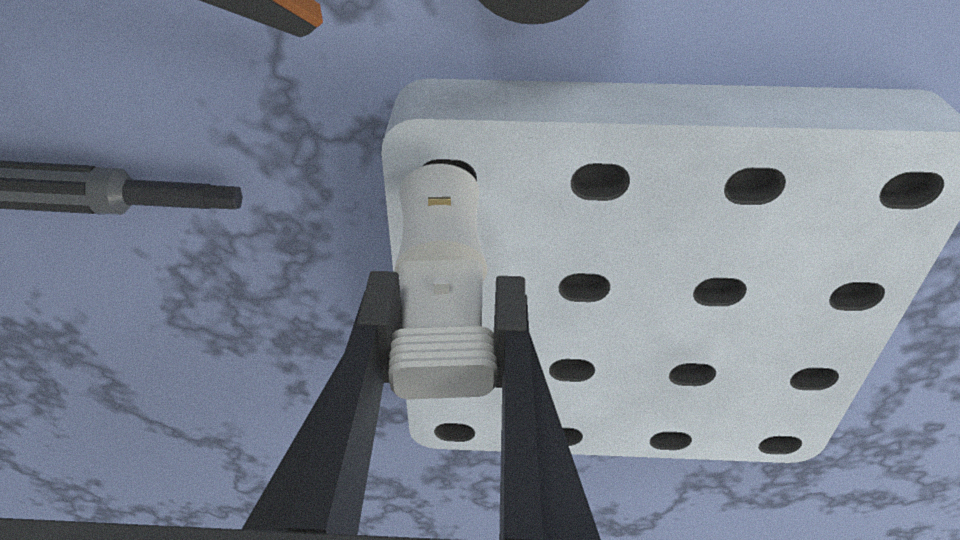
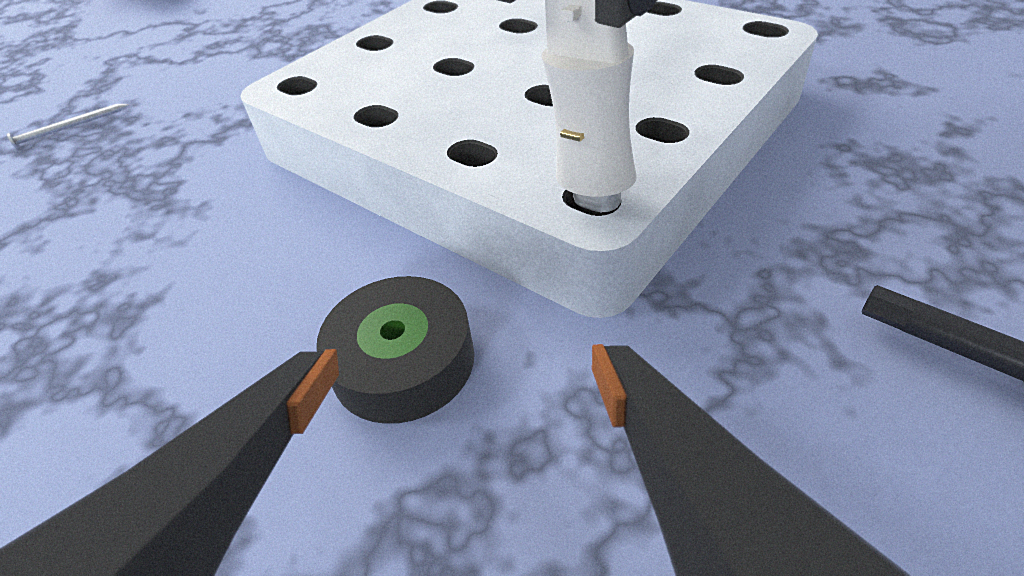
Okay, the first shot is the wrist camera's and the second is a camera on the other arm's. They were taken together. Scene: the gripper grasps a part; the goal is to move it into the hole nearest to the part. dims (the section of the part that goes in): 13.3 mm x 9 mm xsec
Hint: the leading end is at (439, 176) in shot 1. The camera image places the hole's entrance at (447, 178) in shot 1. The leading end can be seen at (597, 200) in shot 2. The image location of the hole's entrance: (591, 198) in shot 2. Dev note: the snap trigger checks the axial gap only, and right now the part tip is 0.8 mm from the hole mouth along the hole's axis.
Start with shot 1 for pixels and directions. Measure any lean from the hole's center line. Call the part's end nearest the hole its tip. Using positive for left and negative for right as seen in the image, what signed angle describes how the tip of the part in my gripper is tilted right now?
6°
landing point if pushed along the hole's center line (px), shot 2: (597, 203)
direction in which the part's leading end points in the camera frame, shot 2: [0.15, 0.73, 0.66]
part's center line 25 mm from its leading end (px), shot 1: (440, 230)
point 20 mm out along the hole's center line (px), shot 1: (441, 219)
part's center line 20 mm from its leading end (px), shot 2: (592, 134)
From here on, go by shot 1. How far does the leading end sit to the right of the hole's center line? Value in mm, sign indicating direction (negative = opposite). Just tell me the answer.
-2.5
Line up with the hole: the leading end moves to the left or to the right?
right
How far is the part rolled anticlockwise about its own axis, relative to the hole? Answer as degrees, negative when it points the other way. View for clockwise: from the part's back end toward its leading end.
0
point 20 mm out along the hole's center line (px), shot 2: (592, 135)
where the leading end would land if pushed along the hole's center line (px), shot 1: (439, 175)
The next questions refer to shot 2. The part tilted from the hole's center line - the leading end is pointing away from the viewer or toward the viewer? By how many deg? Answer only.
4° toward
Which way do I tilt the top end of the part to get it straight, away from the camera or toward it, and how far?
Toward the camera, 4 degrees
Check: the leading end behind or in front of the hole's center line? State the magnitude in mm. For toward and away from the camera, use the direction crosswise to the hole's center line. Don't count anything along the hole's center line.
2.0 mm in front
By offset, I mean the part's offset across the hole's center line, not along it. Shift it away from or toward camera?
Away
